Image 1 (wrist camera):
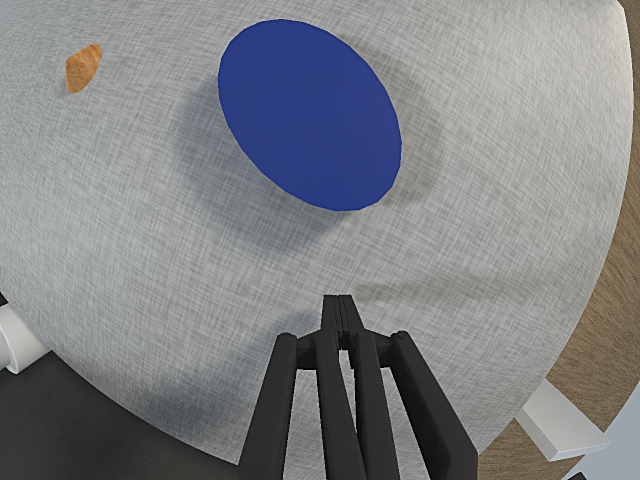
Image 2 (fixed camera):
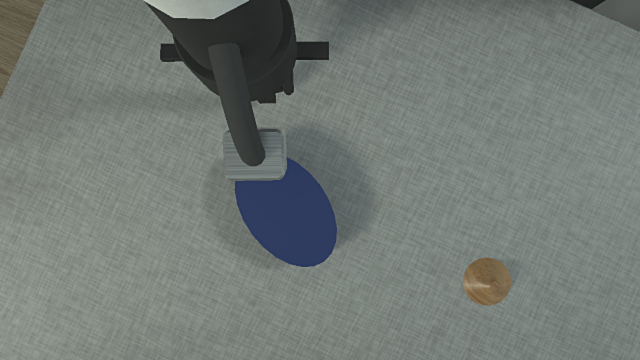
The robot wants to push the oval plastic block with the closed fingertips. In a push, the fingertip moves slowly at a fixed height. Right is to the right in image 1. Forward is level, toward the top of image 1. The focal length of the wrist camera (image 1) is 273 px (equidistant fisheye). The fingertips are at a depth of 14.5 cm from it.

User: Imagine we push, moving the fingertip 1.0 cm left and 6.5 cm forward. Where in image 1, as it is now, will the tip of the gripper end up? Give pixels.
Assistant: (318, 180)

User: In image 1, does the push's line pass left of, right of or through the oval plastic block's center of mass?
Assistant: Through it

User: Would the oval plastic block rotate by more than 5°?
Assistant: No.
